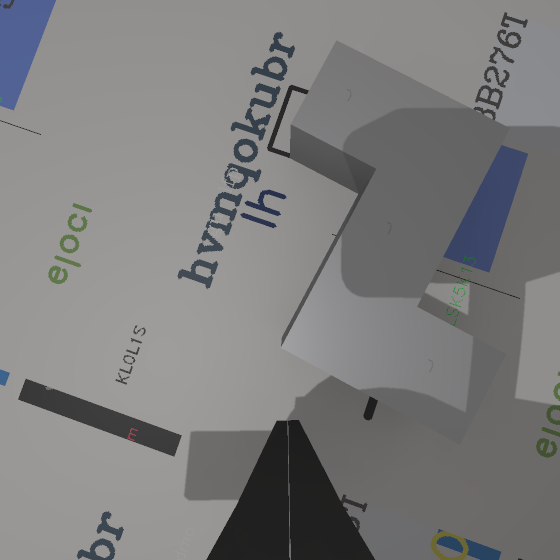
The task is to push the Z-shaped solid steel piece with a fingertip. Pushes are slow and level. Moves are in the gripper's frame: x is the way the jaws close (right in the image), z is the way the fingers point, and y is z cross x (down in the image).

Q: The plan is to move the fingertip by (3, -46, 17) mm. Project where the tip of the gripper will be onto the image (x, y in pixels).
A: (295, 279)

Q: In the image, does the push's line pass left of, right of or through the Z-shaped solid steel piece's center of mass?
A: Left of it

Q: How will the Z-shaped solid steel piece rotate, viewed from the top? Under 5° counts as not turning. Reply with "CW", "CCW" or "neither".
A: CW

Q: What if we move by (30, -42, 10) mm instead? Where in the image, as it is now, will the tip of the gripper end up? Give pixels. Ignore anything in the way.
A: (388, 297)
